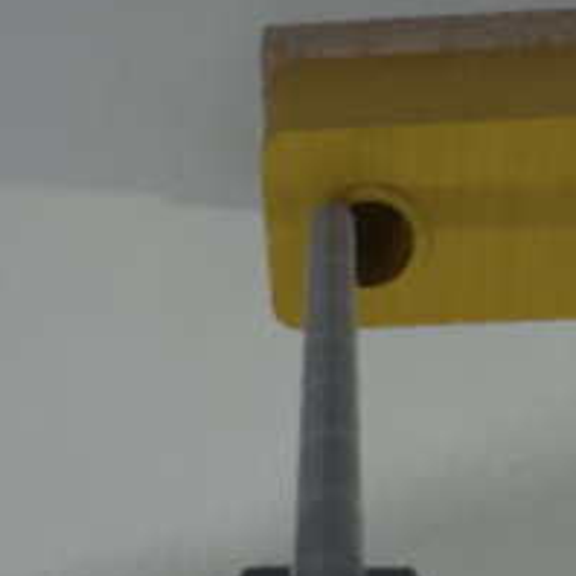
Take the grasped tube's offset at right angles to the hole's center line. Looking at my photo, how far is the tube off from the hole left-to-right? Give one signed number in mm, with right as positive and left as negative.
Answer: -6 mm
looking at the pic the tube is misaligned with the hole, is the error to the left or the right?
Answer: to the left
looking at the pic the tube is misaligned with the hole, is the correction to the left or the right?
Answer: to the right
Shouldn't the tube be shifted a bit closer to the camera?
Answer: No
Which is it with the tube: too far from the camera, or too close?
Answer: Too close to the camera, 5 mm.
